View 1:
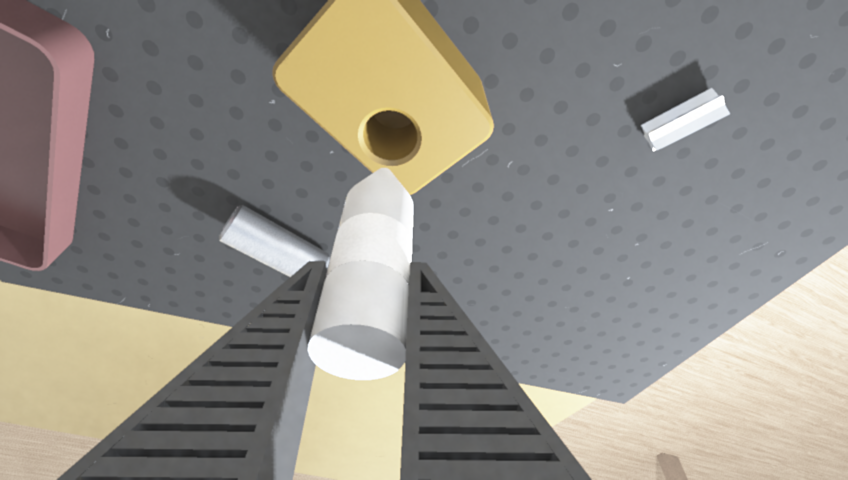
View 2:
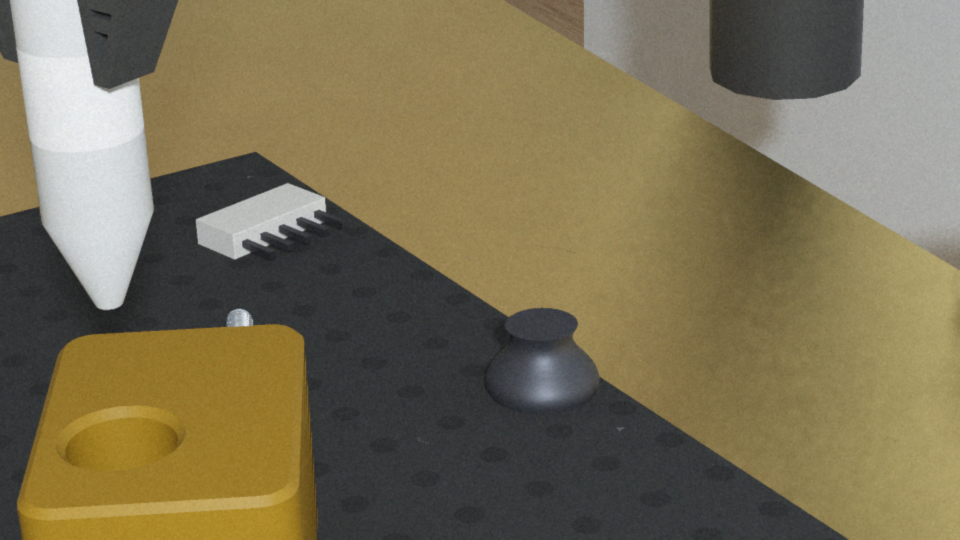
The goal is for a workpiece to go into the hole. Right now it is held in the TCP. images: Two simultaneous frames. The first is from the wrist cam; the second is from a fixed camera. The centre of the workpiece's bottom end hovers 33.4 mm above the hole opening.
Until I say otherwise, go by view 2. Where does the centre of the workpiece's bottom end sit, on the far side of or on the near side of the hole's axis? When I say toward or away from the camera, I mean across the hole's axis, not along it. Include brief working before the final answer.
View 2: leading end at [109, 303], hole at [120, 437]
View 1: leading end at [384, 174], hole at [390, 138]
Let g be the gap along the axis, d the offset away from view 2's camera, and s the offset to the right in view 2
s ≈ 1.2 mm
In view 2 it looks 29.6 mm out along the axis: 0.87 g + 0.49 d = 29.6
In view 1 it looks -0.3 mm across the axis (right is positive): -0.87 d + 0.49 s = -0.3
Solving: g = 33.4 mm, d = 1.0 mm
=> Far side
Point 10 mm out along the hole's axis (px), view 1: [388, 148]
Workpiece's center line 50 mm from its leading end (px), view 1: [371, 263]
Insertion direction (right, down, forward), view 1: [0.00, -0.66, 0.75]
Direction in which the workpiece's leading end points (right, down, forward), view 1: [0.01, -0.66, 0.75]
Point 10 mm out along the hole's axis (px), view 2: [116, 398]
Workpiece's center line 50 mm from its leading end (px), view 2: [81, 90]
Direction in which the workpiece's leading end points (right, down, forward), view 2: [0.04, 0.90, 0.43]
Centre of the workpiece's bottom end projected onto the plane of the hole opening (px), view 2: [125, 434]
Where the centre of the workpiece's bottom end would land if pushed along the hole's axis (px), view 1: [389, 135]
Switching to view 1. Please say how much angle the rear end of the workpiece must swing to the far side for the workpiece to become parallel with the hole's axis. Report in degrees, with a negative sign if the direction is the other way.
0
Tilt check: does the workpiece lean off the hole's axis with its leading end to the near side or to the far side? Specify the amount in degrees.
0°
